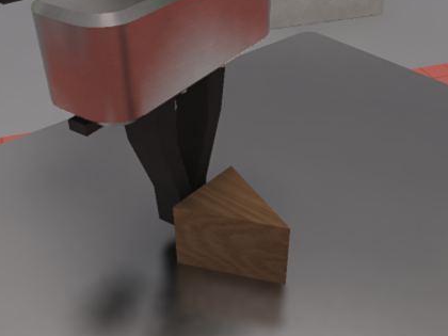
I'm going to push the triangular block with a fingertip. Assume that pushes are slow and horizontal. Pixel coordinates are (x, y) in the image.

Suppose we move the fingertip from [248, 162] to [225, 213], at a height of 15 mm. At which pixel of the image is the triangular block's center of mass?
[230, 227]

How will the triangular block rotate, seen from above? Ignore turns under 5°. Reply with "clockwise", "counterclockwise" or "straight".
counterclockwise
